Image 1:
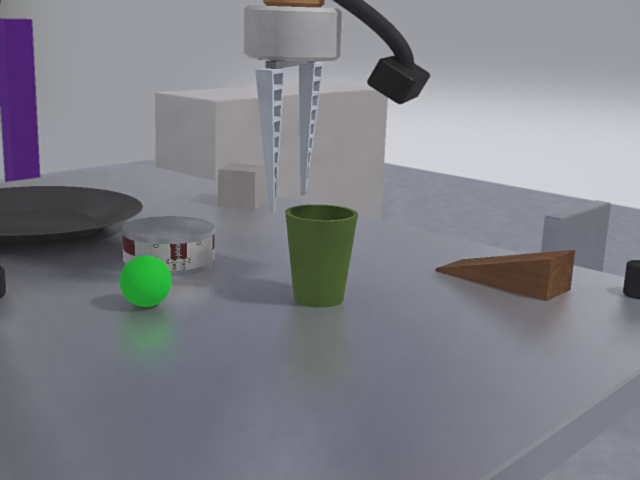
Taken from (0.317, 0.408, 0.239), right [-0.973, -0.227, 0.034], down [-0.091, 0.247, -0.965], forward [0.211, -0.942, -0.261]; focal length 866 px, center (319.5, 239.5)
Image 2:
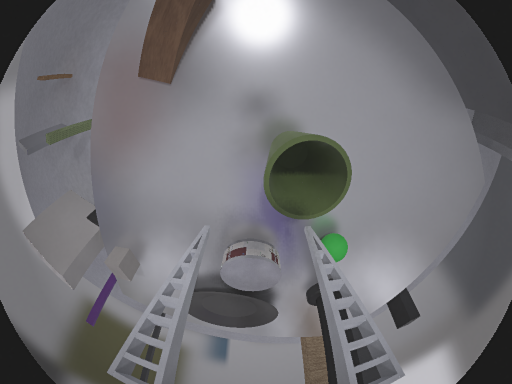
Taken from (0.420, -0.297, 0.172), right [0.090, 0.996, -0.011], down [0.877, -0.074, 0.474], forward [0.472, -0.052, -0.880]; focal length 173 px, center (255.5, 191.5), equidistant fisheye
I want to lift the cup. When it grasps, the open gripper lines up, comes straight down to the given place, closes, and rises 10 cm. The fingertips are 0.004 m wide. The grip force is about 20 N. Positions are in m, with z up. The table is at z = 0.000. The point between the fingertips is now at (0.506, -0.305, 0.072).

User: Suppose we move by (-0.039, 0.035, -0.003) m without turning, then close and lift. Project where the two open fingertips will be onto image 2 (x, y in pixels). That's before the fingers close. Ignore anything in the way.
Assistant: (249, 175) and (351, 177)

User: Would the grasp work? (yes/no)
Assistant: yes

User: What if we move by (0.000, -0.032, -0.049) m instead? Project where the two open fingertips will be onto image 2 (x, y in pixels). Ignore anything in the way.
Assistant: (193, 198) and (262, 199)

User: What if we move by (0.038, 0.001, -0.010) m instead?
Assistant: (223, 251) and (299, 251)

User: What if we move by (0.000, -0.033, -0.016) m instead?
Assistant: (180, 216) and (261, 219)

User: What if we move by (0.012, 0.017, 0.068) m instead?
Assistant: (222, 321) and (349, 312)
